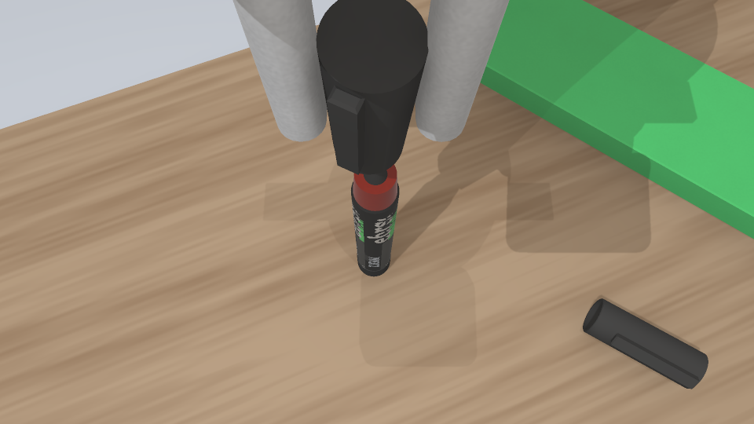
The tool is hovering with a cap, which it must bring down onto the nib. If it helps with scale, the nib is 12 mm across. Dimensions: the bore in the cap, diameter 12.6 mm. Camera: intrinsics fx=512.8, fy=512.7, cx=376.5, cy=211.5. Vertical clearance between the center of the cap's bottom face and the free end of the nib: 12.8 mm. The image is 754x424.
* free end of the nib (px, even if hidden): [375, 162]
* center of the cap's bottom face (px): [368, 140]
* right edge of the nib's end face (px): [383, 162]
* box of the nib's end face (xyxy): [368, 155, 383, 168]
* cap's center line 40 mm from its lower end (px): [372, 45]
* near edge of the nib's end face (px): [375, 168]
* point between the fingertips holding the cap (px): [371, 112]
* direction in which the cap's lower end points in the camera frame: [-0.03, 0.18, 0.98]
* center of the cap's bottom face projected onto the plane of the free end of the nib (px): [368, 165]

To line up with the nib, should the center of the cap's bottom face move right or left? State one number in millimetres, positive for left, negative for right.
-1.6

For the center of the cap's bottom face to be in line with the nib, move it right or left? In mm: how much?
right, 1.6 mm

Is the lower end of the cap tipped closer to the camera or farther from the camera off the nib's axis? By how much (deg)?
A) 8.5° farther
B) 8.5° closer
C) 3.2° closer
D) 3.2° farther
A

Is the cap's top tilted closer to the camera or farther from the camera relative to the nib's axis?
closer

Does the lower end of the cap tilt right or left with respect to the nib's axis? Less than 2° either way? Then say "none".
none

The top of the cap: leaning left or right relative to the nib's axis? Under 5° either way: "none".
none

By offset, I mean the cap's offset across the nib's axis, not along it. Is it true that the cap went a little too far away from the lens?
No

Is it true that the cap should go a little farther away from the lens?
Yes
